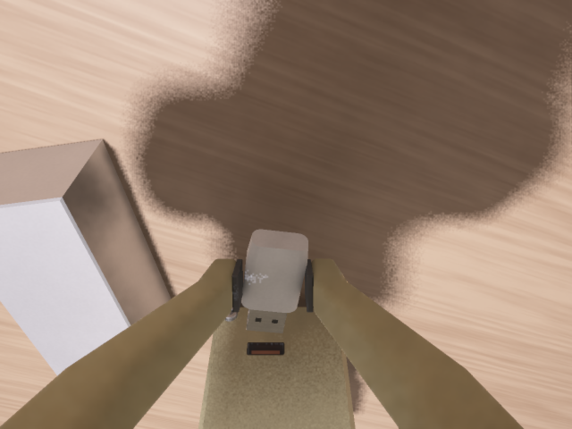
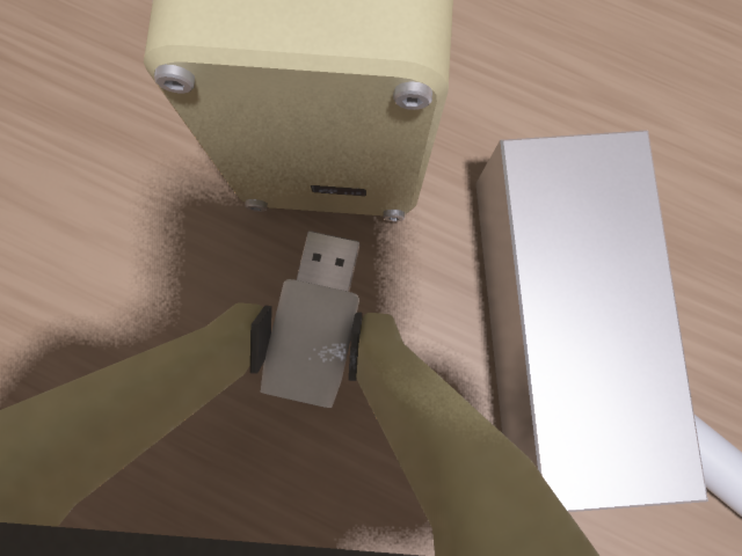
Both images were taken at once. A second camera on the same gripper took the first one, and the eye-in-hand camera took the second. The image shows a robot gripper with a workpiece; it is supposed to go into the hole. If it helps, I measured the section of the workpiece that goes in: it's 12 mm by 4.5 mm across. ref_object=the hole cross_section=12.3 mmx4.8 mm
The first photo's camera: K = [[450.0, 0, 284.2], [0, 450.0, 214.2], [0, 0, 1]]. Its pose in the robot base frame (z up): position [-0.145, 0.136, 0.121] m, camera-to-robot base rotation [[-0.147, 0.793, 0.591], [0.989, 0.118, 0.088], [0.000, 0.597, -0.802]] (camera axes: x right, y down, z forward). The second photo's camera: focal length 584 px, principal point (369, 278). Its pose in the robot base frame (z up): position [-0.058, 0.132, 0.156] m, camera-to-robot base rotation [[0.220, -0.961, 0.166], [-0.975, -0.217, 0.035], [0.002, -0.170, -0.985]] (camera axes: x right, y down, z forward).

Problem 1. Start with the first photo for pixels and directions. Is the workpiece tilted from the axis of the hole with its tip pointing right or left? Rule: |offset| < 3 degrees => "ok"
Left
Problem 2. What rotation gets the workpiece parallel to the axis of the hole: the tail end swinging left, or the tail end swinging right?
Left
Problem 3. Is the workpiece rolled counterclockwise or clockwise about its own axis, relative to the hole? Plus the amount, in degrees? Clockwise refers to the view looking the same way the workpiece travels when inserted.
0 degrees
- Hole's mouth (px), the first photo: (265, 348)
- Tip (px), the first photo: (264, 326)
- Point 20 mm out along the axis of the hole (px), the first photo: (264, 309)
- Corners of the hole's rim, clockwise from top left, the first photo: (248, 342), (283, 342), (283, 354), (247, 354)
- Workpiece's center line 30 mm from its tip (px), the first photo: (276, 259)
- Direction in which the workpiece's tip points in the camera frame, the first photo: [-0.14, 0.80, 0.59]
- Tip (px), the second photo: (334, 238)
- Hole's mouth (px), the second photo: (338, 190)
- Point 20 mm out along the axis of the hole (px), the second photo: (331, 274)
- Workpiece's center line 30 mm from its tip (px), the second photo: (304, 366)
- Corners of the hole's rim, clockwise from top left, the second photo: (311, 185), (364, 189), (364, 195), (313, 191)
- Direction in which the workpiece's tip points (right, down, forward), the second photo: [0.21, -0.96, 0.16]
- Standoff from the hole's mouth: 11.4 mm
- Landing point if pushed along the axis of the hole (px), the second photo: (338, 190)
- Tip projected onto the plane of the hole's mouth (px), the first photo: (265, 348)
